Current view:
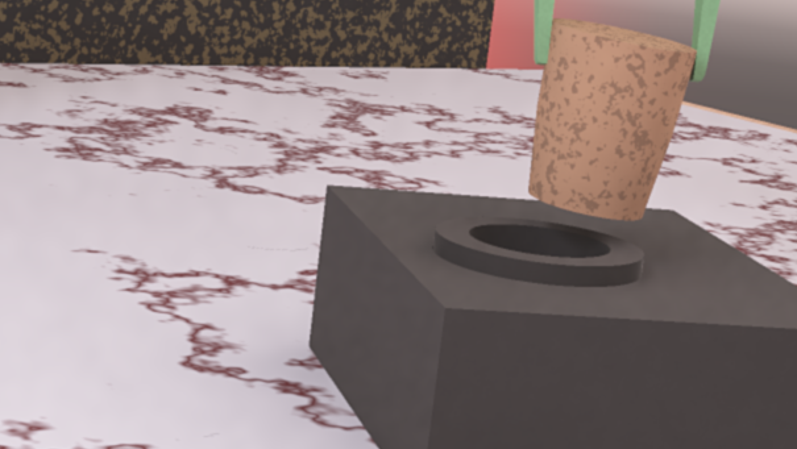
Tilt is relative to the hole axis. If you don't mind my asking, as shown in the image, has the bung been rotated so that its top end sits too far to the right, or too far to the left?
Its top end sits 5° too far to the right.

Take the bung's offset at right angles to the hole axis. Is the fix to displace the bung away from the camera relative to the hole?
No

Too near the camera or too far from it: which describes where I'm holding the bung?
Too far from it.

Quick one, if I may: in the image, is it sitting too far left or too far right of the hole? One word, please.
right

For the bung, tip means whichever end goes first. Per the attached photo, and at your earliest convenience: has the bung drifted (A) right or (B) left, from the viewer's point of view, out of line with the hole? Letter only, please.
A
